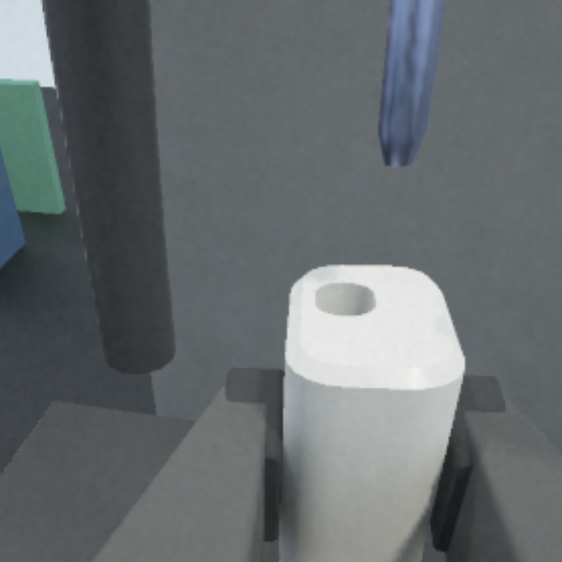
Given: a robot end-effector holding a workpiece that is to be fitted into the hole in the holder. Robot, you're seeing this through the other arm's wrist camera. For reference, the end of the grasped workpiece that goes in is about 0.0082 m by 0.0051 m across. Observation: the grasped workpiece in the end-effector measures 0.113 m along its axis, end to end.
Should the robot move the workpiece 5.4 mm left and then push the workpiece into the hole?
Not yet. Swing the workpiece's tail end 3° to the near side, pivoting on its leading end. Twist it 29° counterclockwise, as seen from its tail end. Then make that move, and guide it straight in.
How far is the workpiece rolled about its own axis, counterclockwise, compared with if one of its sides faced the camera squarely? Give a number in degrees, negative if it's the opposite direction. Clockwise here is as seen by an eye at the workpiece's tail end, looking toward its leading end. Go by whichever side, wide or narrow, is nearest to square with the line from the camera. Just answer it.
-22
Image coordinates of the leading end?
[399, 162]
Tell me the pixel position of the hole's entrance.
[345, 298]
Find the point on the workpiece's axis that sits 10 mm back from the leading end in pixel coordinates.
[409, 73]
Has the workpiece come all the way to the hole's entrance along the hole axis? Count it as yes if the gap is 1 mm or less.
no
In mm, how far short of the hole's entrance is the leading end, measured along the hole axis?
18.9 mm
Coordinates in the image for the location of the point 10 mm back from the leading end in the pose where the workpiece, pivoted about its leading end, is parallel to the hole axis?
[410, 73]
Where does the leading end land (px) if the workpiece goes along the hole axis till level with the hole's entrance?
[381, 300]
